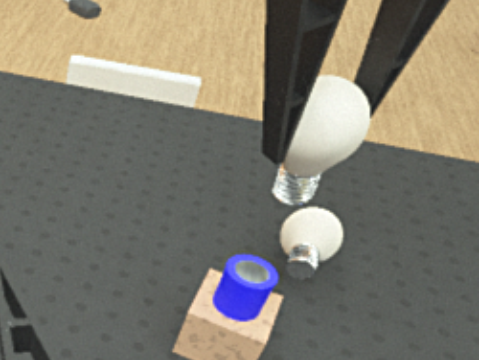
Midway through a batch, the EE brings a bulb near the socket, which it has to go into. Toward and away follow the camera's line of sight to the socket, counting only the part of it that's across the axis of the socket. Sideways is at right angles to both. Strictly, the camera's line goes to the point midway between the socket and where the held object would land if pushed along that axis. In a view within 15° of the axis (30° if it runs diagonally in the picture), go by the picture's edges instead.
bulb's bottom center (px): (291, 193)
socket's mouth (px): (251, 271)
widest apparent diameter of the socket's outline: 36 px
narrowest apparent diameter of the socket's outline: 21 px
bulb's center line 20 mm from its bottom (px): (310, 143)
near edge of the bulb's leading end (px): (286, 204)
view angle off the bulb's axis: 50°
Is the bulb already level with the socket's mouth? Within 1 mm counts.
no
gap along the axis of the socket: 35.4 mm
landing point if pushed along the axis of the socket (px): (253, 273)
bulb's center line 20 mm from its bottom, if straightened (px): (318, 139)
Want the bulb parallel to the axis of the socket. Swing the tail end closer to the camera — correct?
no
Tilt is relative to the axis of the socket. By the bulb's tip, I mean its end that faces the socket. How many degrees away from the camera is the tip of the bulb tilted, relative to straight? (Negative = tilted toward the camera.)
9°
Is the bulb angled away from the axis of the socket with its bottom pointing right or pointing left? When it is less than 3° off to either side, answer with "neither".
right
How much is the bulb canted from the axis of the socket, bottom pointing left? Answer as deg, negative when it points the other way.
-4
